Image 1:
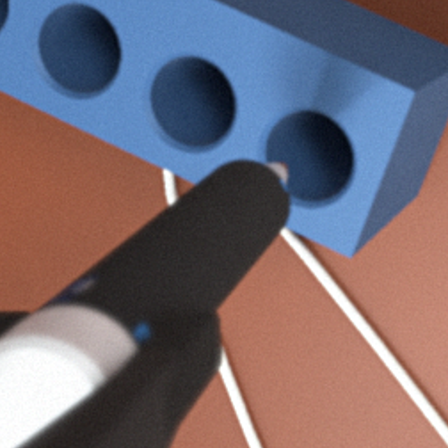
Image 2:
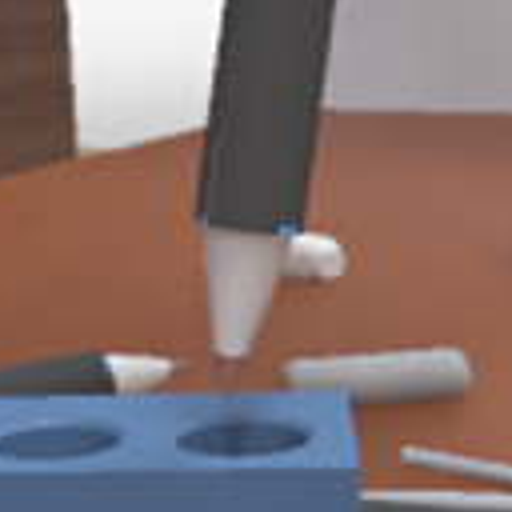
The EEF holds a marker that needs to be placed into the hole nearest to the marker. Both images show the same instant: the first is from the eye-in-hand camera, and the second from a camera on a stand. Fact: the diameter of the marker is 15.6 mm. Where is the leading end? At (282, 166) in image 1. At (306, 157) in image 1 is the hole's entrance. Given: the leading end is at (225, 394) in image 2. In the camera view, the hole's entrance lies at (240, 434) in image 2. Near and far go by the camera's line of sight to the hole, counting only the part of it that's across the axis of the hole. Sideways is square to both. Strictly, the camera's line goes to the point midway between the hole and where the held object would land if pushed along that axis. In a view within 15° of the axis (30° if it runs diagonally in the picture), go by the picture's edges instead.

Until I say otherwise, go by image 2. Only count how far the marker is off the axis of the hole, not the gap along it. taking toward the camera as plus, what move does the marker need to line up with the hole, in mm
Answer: -1.0 mm
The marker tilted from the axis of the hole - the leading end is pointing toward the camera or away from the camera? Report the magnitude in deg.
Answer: Toward, 4 degrees
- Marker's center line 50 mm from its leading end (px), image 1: (192, 256)
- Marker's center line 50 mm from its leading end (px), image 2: (273, 43)
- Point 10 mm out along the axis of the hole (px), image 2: (238, 366)
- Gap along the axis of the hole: 0.63 cm
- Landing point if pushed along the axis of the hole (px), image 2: (227, 436)
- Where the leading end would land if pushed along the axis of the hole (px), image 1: (296, 158)
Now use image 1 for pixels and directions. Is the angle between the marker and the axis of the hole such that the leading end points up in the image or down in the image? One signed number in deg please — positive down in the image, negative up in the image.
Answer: -5
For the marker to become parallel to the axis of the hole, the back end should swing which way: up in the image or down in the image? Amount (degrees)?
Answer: Up, 5 degrees
